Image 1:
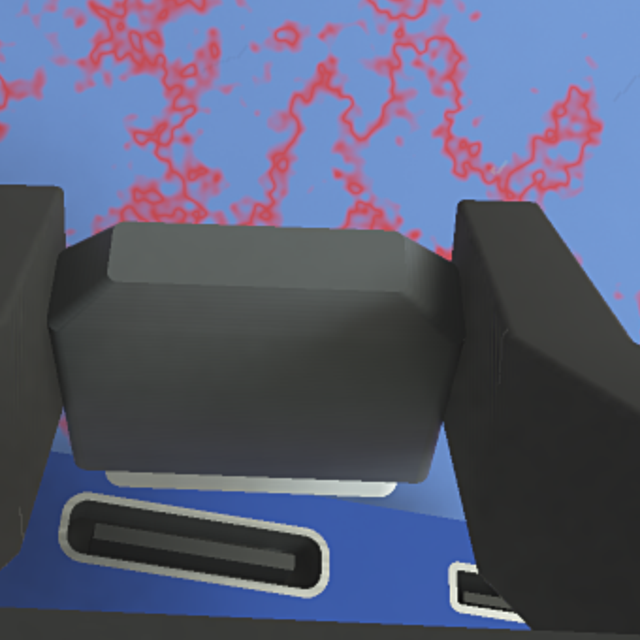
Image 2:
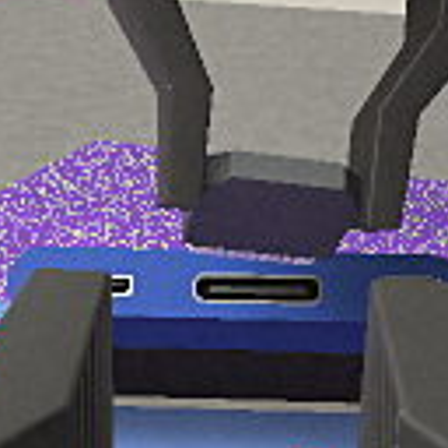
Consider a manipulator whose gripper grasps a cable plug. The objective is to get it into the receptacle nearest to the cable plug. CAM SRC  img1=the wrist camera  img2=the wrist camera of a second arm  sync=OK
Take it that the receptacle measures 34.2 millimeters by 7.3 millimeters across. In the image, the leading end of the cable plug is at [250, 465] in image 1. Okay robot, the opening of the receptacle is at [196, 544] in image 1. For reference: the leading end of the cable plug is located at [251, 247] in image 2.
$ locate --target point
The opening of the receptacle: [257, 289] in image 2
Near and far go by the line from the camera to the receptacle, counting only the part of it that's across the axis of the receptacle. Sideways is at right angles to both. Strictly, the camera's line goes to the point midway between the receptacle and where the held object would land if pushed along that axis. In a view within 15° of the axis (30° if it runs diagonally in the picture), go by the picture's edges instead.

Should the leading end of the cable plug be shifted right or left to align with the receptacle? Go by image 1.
left
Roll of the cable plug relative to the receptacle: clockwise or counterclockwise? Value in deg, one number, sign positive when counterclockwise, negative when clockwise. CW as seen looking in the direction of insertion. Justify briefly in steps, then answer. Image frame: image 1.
Across its leading end, its midline runs from [106, 460] to [395, 471]
Matched to the receptacle, that would run from [107, 456] to [395, 475]
So it's rolled about 2° counterclockwise
Answer: 2
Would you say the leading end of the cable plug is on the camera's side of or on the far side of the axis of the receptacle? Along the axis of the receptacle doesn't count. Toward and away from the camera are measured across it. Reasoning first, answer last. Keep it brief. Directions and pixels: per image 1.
Image 1: leading end at [250, 465], receptacle at [196, 544]
Image 2: leading end at [251, 247], receptacle at [257, 289]
Let g be the gap along the axis, d the offset away from image 1's camera, and s the offset to the right in image 1
s ≈ 0.9 mm
In image 1 it looks 10.8 mm out along the axis: 0.39 g + 0.92 d - 0.01 s = 10.8
In image 2 it looks 10.7 mm out along the axis: 0.5 g - 0.78 d + 0.37 s = 10.7
Solving: g = 23.5 mm, d = 1.8 mm
Answer: far side
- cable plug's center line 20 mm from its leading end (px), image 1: [253, 372]
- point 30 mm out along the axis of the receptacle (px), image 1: [249, 451]
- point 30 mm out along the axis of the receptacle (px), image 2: [257, 230]
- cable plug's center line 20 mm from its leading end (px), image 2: [269, 210]
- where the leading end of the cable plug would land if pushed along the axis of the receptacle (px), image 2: [251, 293]
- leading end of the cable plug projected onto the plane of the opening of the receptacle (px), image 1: [209, 536]
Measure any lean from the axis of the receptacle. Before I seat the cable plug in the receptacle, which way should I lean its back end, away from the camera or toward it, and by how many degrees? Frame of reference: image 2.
Away from the camera, by 4 degrees.
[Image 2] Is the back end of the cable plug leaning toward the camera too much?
Yes
